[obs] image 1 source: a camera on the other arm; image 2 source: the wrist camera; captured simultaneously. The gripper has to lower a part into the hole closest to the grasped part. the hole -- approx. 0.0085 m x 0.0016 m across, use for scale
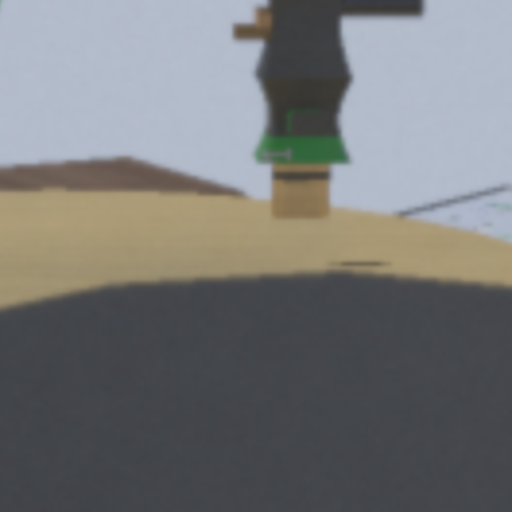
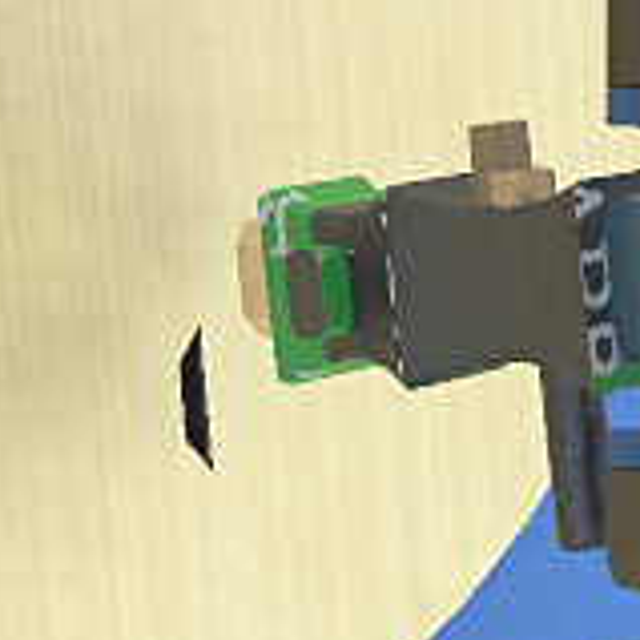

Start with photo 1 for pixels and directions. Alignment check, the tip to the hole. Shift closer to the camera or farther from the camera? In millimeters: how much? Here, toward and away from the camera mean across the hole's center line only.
0 mm
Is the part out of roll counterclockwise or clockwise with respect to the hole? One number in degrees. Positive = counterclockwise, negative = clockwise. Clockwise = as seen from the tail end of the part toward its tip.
2
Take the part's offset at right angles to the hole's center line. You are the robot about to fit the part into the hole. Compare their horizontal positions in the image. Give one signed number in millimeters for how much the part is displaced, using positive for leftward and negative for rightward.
+8 mm
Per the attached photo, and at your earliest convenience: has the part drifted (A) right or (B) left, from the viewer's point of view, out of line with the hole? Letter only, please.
B
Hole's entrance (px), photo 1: (361, 263)
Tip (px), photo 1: (301, 218)
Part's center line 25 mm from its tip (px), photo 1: (303, 21)
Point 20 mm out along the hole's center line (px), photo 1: (364, 107)
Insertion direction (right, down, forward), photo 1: [-0.01, 1.00, 0.08]
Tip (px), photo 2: (245, 279)
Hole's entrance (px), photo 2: (194, 400)
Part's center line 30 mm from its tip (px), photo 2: (595, 278)
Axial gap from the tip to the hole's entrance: 6 mm
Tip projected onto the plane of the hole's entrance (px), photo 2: (189, 279)
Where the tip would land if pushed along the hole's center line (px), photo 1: (300, 262)
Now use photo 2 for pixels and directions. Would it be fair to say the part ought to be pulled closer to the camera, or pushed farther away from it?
pushed
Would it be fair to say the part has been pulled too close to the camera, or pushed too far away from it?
pulled
